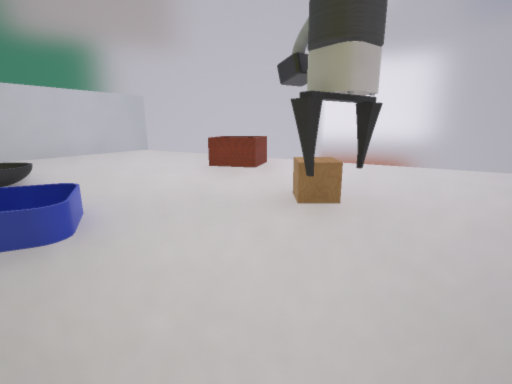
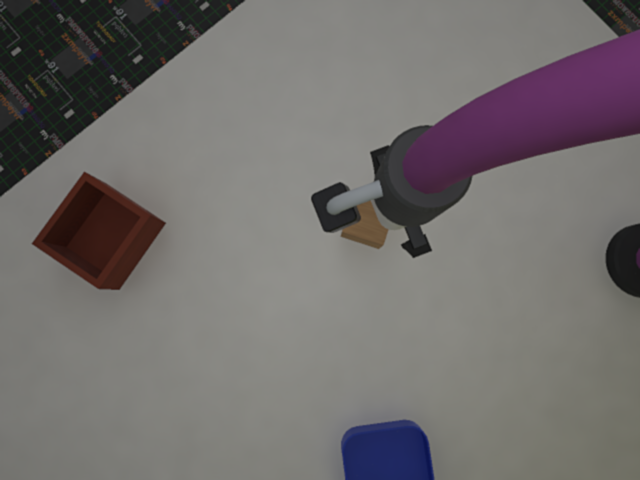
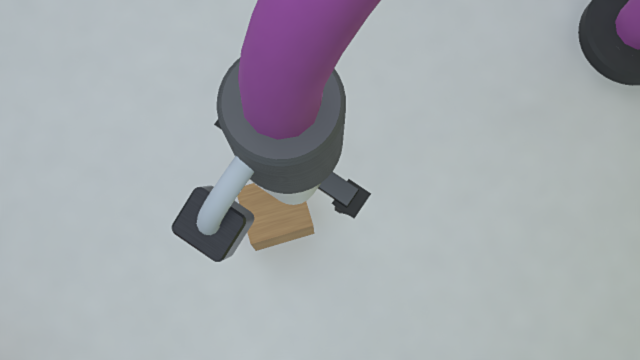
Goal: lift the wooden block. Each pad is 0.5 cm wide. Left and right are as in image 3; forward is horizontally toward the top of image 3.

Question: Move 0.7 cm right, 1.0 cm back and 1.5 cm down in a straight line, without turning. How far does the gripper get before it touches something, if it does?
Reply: All the way
